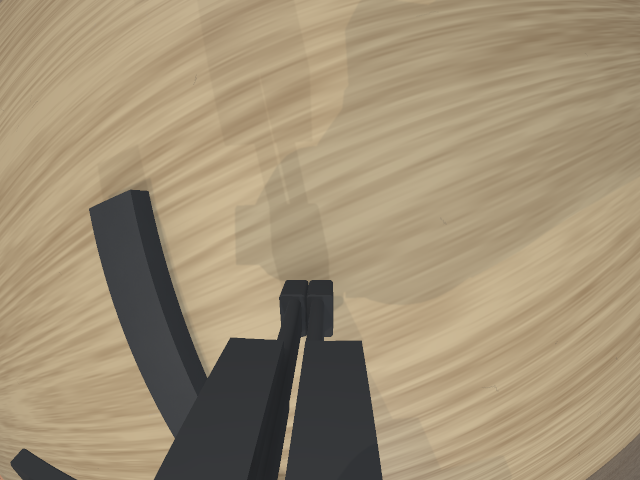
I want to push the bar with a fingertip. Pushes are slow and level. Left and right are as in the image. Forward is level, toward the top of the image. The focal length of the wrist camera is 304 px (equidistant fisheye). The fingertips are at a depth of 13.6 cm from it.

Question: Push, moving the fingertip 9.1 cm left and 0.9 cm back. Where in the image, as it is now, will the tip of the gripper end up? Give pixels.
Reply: (140, 307)

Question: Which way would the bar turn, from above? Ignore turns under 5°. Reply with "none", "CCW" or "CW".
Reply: CCW
